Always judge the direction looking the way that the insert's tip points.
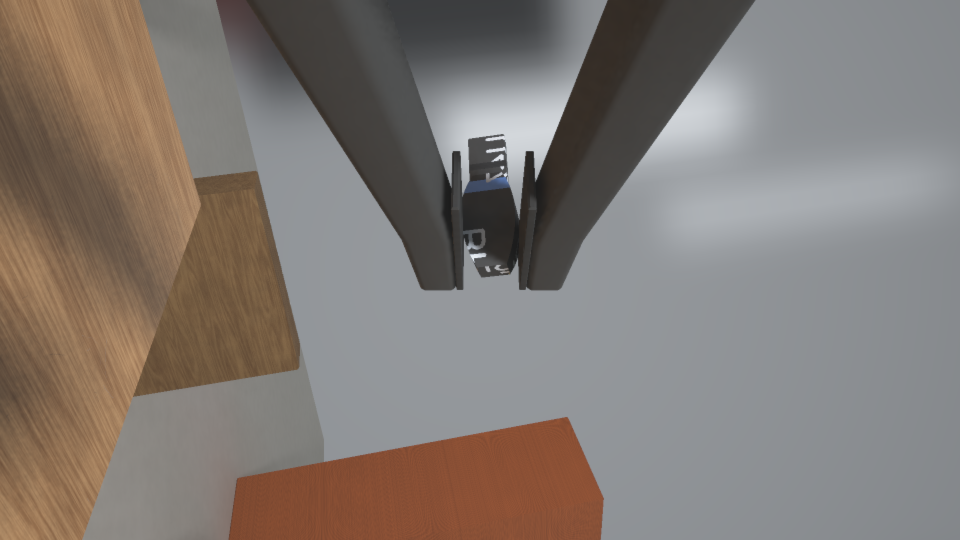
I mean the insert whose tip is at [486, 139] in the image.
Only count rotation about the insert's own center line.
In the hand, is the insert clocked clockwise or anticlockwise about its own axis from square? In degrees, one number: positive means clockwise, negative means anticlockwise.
-10

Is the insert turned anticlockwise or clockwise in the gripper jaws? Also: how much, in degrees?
anticlockwise, 10 deg

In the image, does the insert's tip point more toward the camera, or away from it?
away
